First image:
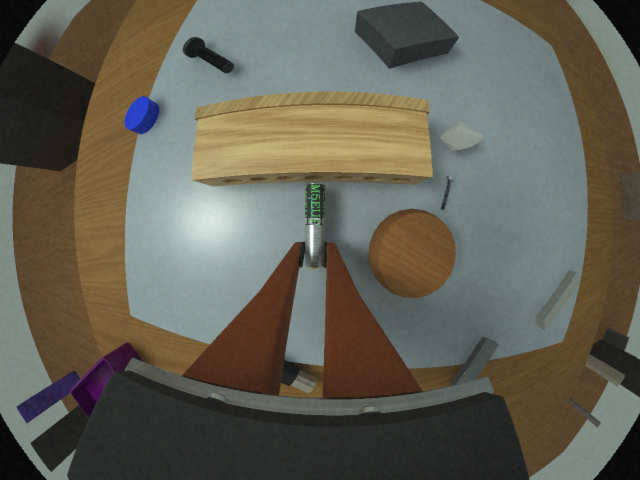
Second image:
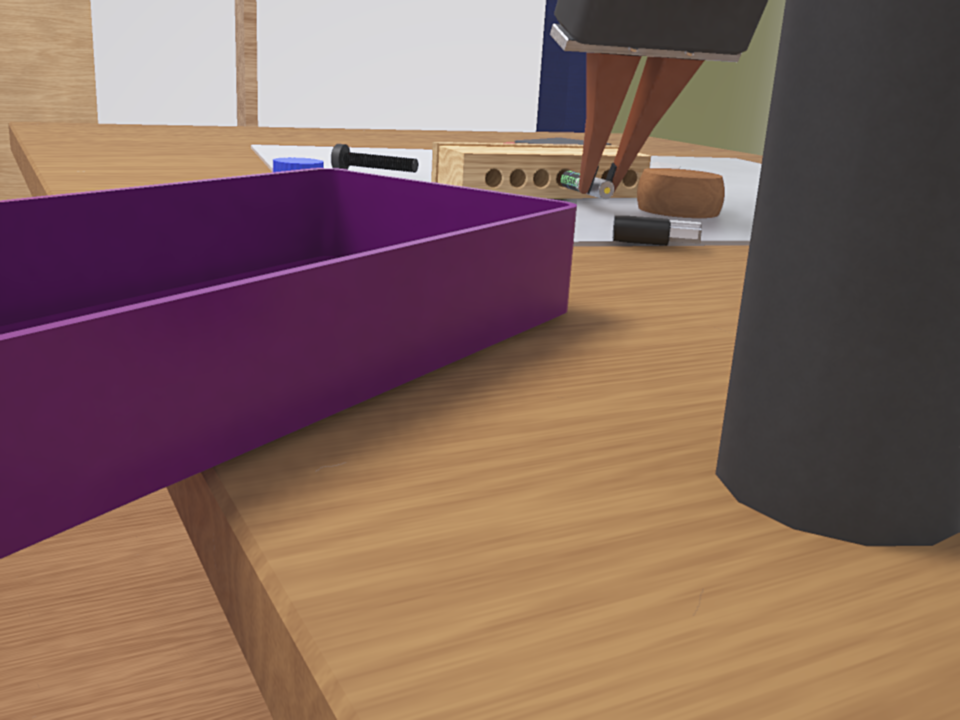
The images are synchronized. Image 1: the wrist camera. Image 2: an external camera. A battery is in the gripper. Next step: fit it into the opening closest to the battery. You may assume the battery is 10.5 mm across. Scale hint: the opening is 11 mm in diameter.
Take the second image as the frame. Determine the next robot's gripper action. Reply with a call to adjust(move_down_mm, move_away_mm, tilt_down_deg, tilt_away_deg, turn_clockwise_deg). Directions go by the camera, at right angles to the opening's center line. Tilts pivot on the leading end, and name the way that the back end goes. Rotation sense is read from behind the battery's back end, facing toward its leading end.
adjust(0.0, -0.2, 0, 0, 0)
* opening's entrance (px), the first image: x=314, y=177
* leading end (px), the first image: x=315, y=185
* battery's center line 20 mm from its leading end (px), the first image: x=314, y=221
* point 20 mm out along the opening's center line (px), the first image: x=314, y=214
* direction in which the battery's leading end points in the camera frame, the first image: [0.01, -1.00, -0.07]
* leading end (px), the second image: x=568, y=179
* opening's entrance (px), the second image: x=564, y=178
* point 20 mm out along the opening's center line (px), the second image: x=581, y=183
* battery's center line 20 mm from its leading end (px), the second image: x=585, y=184
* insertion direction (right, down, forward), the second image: [-0.41, -0.30, 0.86]
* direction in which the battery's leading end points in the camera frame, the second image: [-0.41, -0.30, 0.86]
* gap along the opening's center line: 4.0 mm
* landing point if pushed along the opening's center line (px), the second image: x=565, y=178
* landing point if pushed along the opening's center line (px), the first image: x=315, y=177
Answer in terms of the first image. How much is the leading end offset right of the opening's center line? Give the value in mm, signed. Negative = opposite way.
0.2
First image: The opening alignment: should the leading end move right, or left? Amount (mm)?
0.2 mm left
